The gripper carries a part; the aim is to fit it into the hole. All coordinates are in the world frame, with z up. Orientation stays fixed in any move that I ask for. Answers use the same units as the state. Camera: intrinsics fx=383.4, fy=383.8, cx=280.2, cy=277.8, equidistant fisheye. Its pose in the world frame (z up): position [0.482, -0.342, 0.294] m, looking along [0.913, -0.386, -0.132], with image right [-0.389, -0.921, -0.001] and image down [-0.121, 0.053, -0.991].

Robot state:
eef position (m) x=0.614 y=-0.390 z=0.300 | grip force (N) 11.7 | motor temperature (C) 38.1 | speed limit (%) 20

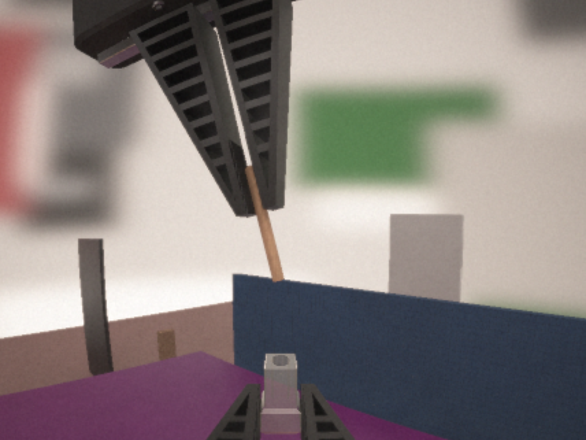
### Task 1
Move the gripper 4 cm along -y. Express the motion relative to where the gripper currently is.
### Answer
x=0.000 y=-0.040 z=0.000
